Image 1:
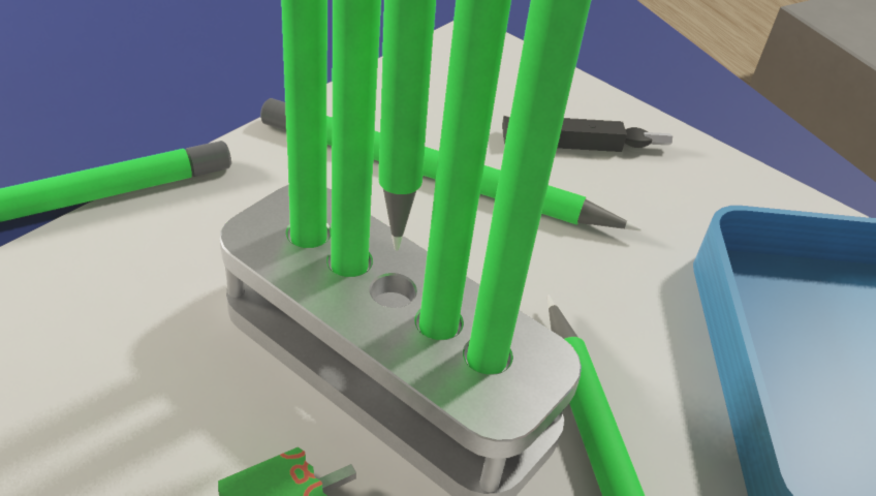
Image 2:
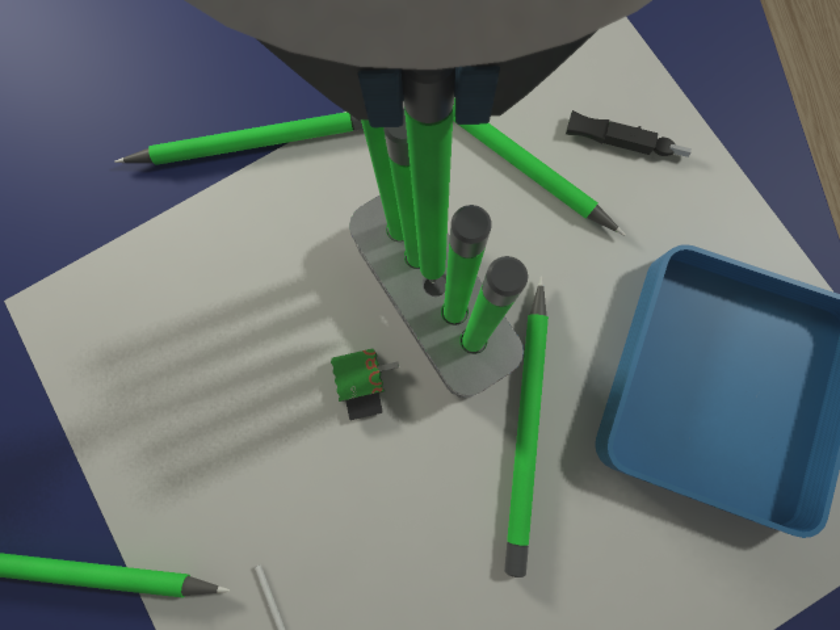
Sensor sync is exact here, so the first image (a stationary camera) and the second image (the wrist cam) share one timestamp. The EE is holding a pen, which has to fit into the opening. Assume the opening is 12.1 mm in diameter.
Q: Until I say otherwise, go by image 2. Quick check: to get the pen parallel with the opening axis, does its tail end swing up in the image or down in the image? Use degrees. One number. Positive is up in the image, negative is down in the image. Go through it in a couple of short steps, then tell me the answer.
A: Bottom at (432, 282)
50 mm back along its center line: (432, 242)
If it were straight, that would be at (432, 249)
The difference has a component of 6.8 px up in the image
At about 2.71 px/mm, that's 6.8 / 2.71 = 2.5 mm
Its tail end leans asin(2.5 / 50) = 3° that way, so its bottom points down in the image
So: -3

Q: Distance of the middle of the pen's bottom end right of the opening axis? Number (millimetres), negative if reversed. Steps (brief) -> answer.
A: Bottom at (432, 282), opening at (435, 283)
Gap along the axis ≈ 19.4 mm
Pushed straight in, it lands at (433, 291)
Its miss has a component of 2.8 px left
Scale that way ≈ 2.09 px/mm
Offset = 2.8 / 2.09 = 1.3 mm
So: -1.3

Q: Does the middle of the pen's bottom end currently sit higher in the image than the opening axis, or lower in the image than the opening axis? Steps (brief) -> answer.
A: Bottom at (432, 282), opening at (435, 283)
Gap along the axis ≈ 19.4 mm
Pushed straight in, it lands at (433, 291)
Its miss has a component of 8.3 px down in the image
Scale that way ≈ 2.04 px/mm
Offset = 8.3 / 2.04 = 4.1 mm
So: lower
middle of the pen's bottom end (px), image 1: (396, 249)
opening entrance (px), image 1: (393, 290)
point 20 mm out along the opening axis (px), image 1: (397, 236)
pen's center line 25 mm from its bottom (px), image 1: (401, 169)
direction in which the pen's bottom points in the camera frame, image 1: [-0.07, 0.75, 0.66]
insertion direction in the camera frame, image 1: [-0.08, 0.72, 0.69]
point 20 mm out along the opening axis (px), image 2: (435, 273)
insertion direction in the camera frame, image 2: [0.03, 0.18, 0.98]
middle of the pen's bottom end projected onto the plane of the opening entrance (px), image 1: (392, 301)
